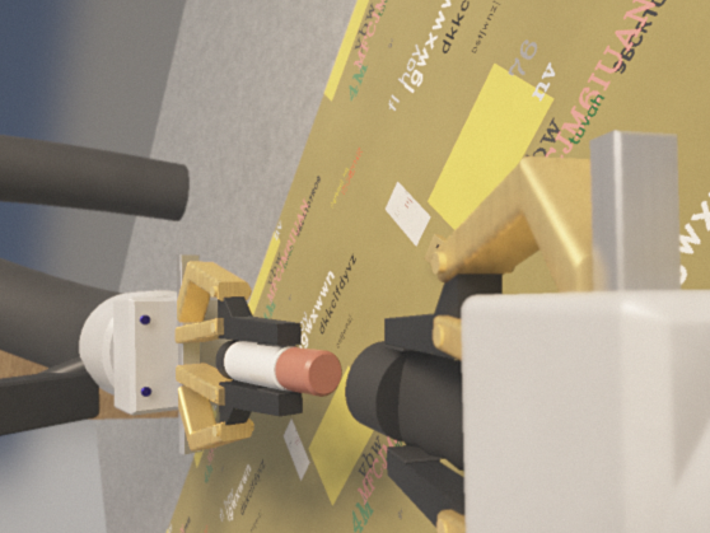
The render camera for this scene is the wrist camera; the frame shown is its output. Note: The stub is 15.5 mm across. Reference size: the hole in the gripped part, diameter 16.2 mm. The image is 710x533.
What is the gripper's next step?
Swing the gripped part's tail end 7° up in the image, pivoting on its leading end. Shift the gripped part 1.5 mm closer to the camera. Then slide it straight on.
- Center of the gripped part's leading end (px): [380, 383]
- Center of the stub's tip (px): [325, 373]
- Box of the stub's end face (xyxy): [308, 354, 341, 393]
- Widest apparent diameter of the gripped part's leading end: 88 px
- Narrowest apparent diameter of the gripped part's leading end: 66 px
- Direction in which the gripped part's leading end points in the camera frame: [-0.59, -0.11, 0.80]
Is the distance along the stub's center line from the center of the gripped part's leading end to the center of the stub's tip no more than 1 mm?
No
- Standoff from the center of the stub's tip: 28.0 mm
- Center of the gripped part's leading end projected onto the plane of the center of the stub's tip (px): [328, 375]
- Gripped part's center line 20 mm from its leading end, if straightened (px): [425, 391]
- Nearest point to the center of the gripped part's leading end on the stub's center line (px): [376, 381]
